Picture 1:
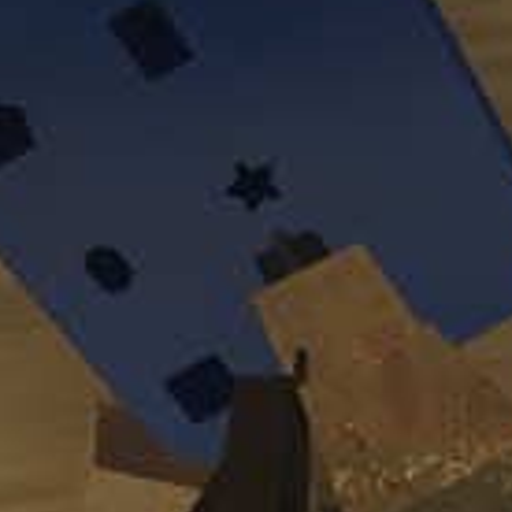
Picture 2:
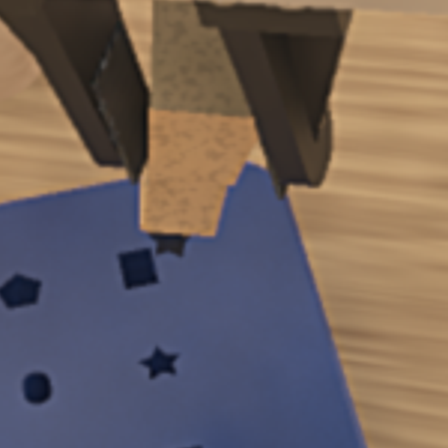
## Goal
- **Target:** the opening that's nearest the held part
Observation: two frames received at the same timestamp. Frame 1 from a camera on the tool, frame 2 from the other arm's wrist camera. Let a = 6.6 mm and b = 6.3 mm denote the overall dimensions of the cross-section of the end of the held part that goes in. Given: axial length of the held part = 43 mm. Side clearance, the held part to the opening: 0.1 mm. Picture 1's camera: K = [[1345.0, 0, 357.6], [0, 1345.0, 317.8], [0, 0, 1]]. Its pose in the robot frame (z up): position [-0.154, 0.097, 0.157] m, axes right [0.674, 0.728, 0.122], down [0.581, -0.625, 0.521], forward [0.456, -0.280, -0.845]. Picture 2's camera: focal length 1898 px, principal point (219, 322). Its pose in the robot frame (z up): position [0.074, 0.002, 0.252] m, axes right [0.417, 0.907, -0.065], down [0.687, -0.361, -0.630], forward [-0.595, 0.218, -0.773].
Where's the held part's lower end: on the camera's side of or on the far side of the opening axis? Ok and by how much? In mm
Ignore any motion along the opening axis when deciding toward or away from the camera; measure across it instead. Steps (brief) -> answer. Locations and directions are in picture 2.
Picture 2: tip at (168, 241), opening at (160, 363)
Picture 1: tip at (286, 252), opening at (253, 185)
Let g be the gap along the axis, d the offset away from picture 2's camera, and s the offset to the right in picture 2
s ≈ 3.7 mm
In picture 2 it looks 17.4 mm out along the axis: 0.62 g + 0.78 d - 0.01 s = 17.4
In picture 1 it looks 6.6 mm out along the axis: 0.44 g - 0.84 d - 0.32 s = 6.6
Solving: g = 24.0 mm, d = 3.3 mm
So: 3.3 mm to the far side
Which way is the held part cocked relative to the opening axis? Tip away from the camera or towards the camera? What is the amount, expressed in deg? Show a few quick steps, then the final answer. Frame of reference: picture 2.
Tip at (168, 241)
30 mm back along its center line: (195, 119)
If it were straight, that would be at (149, 93)
The difference has a component of 26.5 px towards the camera
At about 5.23 px/mm, that's 26.5 / 5.23 = 5.1 mm
Its rear end leans asin(5.1 / 30) = 10° that way, so its tip points away from the camera
So: 10° away
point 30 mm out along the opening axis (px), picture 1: (271, 327)
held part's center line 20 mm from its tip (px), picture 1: (362, 374)
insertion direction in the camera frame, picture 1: [-0.12, -0.52, 0.84]
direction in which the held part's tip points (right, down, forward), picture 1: [-0.36, -0.55, 0.75]
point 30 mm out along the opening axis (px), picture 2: (141, 234)
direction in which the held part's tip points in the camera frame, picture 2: [-0.14, 0.51, 0.85]
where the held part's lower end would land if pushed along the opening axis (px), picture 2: (182, 343)
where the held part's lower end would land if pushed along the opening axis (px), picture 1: (269, 147)
